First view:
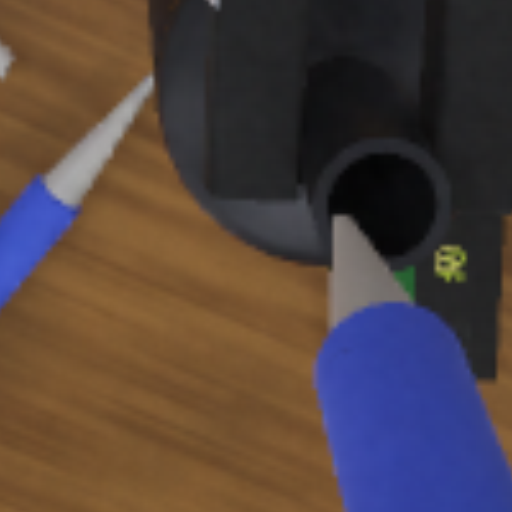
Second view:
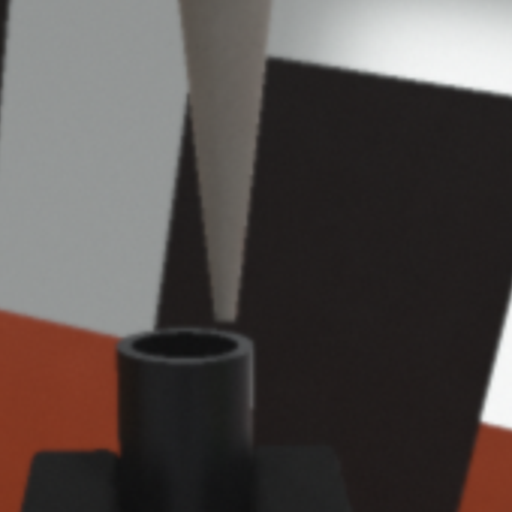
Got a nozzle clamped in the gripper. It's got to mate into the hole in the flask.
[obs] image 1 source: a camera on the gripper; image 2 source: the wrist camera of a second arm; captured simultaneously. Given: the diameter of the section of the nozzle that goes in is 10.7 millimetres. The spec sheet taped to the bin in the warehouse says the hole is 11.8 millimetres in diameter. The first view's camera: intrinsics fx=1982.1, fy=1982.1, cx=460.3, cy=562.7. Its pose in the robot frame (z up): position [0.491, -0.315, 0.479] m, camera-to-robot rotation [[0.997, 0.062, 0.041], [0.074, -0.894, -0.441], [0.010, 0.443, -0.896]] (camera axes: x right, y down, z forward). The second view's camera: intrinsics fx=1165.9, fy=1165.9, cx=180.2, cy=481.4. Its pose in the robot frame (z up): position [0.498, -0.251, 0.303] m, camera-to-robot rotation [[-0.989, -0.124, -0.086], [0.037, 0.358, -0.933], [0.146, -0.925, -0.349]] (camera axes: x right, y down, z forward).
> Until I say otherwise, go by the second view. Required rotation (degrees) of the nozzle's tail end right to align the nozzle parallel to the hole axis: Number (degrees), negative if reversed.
1
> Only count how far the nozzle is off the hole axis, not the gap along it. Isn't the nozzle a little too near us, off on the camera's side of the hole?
No
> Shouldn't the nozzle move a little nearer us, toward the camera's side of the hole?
Yes
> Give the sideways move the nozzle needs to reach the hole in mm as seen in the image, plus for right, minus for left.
-4.4 mm
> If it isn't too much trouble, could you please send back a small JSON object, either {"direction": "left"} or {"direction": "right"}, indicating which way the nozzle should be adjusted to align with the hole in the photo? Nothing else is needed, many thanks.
{"direction": "left"}
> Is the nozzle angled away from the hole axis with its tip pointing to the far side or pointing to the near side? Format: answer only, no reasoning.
near side
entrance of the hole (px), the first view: [382, 206]
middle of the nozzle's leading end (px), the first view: [342, 223]
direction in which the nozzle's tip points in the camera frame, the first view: [-0.16, -0.49, 0.86]
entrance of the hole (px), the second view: [184, 344]
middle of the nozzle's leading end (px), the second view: [225, 319]
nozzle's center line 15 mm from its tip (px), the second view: [225, 178]
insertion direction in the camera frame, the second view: [0.00, 0.93, 0.36]
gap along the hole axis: 2.5 mm
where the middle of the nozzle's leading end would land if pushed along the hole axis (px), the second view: [225, 341]
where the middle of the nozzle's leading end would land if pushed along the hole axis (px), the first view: [340, 216]
